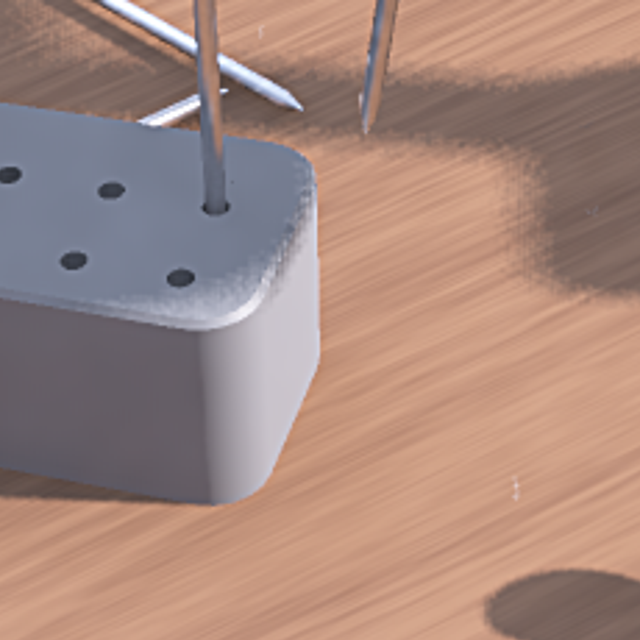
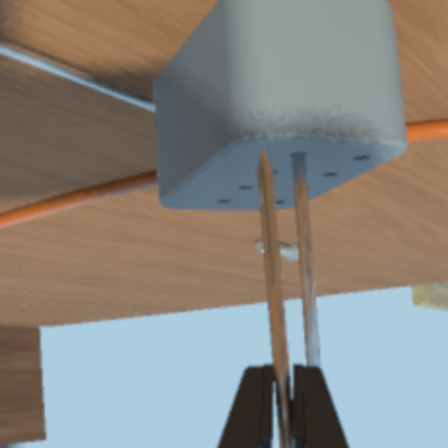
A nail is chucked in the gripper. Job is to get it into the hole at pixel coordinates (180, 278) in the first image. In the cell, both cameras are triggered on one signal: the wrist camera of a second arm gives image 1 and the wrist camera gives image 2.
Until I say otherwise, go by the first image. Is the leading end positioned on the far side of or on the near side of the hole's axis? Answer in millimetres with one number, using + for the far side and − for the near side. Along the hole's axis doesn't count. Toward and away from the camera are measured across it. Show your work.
The first image: leading end at (365, 132), hole at (180, 278)
The second image: leading end at (263, 148), hole at (361, 157)
Let g be the gap along the axis, d the offset away from the first image's camera, and s the offset to the right in the first image
s ≈ 20.0 mm
In the first image it looks 13.7 mm out along the axis: 0.77 g + 0.64 d - 0.03 s = 13.7
In the second image it looks -14.1 mm across the axis (right is positive): -0.98 d + 0.2 s = -14.1
Solving: g = 3.2 mm, d = 18.5 mm
So: 18.5

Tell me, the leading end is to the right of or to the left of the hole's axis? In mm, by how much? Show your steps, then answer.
Leading end at (365, 132), hole at (180, 278)
Gap along the axis ≈ 3.2 mm
Pushed straight in, it lands at (365, 156)
Its miss has a component of 188.8 px right
Scale that way ≈ 9.43 px/mm
Offset = 188.8 / 9.43 = 20.0 mm
So: 20.0 mm right

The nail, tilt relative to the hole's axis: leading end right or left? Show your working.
Leading end at (365, 132)
10 mm back along its center line: (378, 54)
If it were straight, that would be at (365, 53)
The difference has a component of 13.3 px right
At about 9.66 px/mm, that's 13.3 / 9.66 = 1.4 mm
Its tail end leans asin(1.4 / 10) = 8° that way, so its leading end points left
So: left
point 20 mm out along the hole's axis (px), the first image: (169, 121)
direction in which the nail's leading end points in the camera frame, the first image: [-0.03, 0.62, 0.78]
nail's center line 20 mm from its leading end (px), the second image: (274, 281)
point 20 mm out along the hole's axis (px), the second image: (371, 273)
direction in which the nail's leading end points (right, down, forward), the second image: [-0.08, -0.97, 0.24]
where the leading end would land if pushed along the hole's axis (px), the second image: (261, 127)
